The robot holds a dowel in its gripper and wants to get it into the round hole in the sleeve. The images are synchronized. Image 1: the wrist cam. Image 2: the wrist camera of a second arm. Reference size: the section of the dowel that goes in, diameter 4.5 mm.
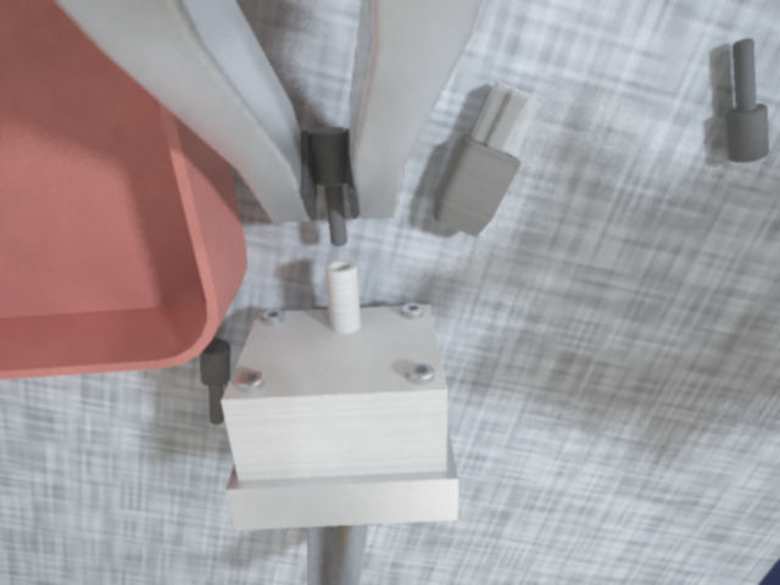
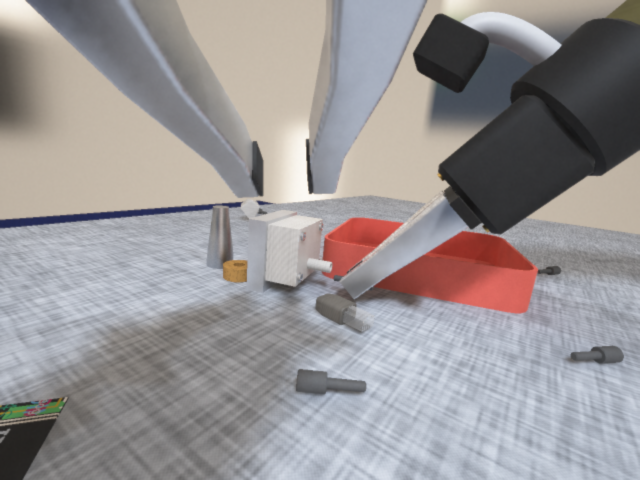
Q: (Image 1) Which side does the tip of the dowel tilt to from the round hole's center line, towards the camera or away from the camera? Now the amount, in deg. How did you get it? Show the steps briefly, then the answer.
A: If it were straight, the dowel would be seen about 70° from end-on
It's seen about 69° from end-on
Its tail end leans 70 - 69 = 1° towards the camera, so its tip points away from the camera
=> 1 degree away

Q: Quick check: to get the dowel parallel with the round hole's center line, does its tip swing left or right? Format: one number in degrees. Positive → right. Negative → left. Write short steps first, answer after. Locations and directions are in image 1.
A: Tip at (339, 244)
20 mm back along its center line: (331, 170)
If it were straight, that would be at (333, 169)
The difference has a component of 1.2 px left
At about 3.98 px/mm, that's 1.2 / 3.98 = 0.3 mm
Its tail end leans asin(0.3 / 20) = 1° that way, so its tip points right
=> -1

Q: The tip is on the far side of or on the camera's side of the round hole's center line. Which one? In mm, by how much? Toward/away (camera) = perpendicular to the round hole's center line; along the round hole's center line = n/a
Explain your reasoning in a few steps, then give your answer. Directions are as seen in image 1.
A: Image 1: tip at (339, 244), round hole at (340, 265)
Image 2: tip at (334, 277), round hole at (330, 267)
Let g be the gap along the axis, d the offset away from image 1's camera, and s the offset to the right in image 1
s ≈ 0.2 mm
In image 1 it looks 5.9 mm out along the axis: 0.92 g + 0.39 d = 5.9
In image 2 it looks 7.0 mm across the axis (down is positive): 0.91 d + 0.41 s = 7.0
Solving: g = 3.2 mm, d = 7.6 mm
=> 7.6 mm to the far side
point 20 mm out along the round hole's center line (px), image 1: (333, 189)
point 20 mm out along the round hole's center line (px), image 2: (356, 272)
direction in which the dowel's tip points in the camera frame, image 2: [-0.95, -0.13, 0.29]
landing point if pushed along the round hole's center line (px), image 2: (330, 276)
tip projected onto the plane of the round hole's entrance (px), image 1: (340, 255)

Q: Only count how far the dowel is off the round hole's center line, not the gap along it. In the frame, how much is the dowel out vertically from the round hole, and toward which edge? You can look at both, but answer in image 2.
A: 7.0 mm, toward the bottom edge

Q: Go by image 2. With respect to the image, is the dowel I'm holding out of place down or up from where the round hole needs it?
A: down
